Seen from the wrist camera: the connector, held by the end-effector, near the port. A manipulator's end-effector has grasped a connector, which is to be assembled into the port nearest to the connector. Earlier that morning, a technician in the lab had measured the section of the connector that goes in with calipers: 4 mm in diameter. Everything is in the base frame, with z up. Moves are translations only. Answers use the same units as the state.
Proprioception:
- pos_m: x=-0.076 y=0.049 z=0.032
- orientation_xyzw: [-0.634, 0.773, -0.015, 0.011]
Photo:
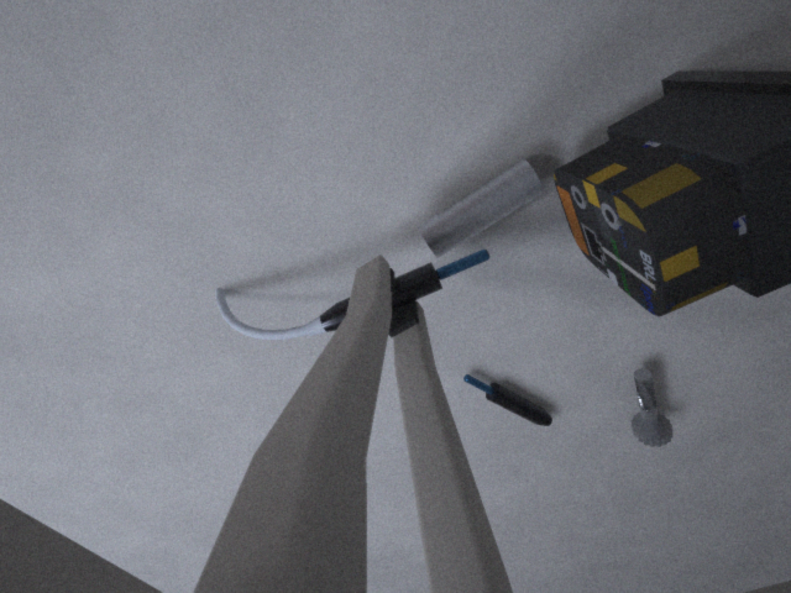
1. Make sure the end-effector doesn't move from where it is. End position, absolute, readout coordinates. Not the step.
x=-0.076 y=0.049 z=0.032
